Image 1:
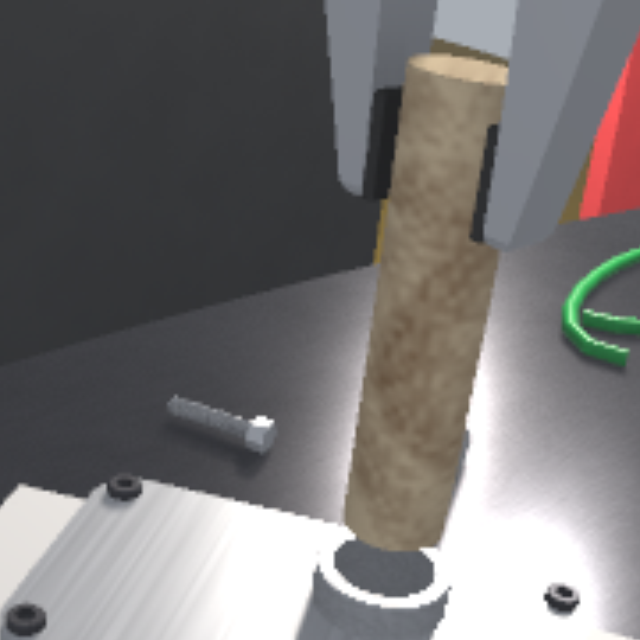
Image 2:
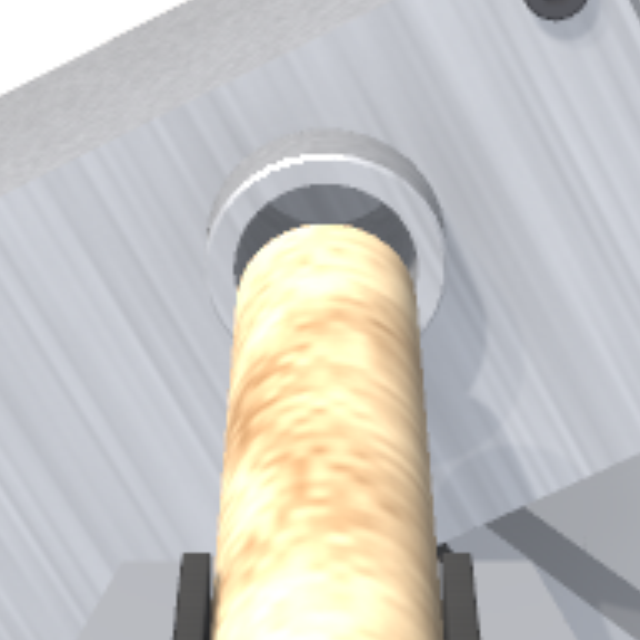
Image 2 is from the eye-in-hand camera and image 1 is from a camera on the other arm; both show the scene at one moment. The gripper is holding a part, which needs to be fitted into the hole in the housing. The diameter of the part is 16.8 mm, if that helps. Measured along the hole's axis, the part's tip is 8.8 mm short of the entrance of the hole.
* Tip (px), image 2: (326, 308)
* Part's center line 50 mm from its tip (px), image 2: (326, 586)
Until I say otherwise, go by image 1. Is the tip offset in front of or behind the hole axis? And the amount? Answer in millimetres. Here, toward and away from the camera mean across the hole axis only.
0 mm
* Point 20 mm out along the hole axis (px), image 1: (404, 463)
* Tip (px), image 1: (393, 522)
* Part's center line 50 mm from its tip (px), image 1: (443, 234)
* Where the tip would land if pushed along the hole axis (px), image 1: (385, 565)
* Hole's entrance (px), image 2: (326, 270)
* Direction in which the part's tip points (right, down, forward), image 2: [0.00, -0.39, 0.92]
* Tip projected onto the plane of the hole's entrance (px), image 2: (326, 270)
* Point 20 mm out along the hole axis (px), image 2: (326, 360)
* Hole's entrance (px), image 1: (384, 565)
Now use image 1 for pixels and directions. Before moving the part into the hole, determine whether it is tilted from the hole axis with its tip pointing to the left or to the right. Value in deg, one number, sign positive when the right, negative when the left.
0
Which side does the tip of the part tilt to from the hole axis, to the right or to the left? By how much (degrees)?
0°
